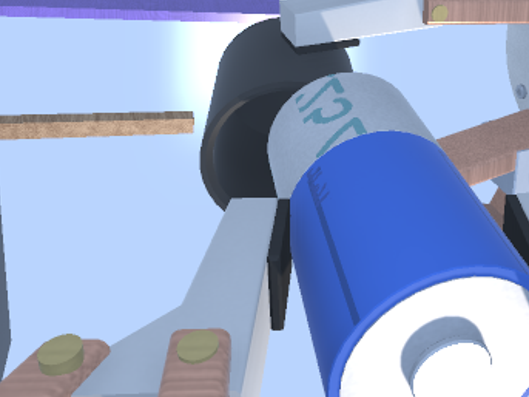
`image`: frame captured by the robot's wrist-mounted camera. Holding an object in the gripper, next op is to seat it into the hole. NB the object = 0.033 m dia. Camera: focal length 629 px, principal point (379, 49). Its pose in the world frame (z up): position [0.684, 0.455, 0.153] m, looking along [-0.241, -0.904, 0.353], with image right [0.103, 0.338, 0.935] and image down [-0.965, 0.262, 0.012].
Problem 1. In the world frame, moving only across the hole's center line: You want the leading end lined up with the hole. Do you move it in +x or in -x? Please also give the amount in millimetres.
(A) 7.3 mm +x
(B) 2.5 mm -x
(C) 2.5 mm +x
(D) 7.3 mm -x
D
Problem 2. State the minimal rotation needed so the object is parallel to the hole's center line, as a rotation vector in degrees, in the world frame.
[-8, -1, 0]
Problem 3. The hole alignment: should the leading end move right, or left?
left
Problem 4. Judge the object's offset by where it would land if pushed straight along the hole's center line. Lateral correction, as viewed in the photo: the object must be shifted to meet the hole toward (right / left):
Left
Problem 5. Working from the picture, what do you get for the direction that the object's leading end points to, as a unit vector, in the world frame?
[0.11, -0.99, 0.05]
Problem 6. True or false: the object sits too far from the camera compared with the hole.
False
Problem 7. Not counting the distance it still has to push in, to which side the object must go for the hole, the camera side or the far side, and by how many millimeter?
To the far side, 5.2 mm.
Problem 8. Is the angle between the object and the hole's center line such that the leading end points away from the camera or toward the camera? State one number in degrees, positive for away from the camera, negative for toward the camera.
-2
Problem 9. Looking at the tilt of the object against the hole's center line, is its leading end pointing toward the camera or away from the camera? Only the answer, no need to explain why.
toward
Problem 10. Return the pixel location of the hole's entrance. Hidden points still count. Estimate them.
(288, 160)
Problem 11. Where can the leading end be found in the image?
(343, 140)
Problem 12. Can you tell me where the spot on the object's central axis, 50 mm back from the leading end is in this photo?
(420, 307)
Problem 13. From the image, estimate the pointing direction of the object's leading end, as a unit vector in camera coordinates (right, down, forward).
[-0.28, -0.37, 0.89]
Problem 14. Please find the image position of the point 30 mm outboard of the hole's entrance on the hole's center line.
(292, 247)
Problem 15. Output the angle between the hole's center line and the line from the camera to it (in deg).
31 deg
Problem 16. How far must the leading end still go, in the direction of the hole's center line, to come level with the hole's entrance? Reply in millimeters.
3.2 mm
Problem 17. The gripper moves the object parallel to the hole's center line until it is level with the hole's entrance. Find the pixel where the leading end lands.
(341, 133)
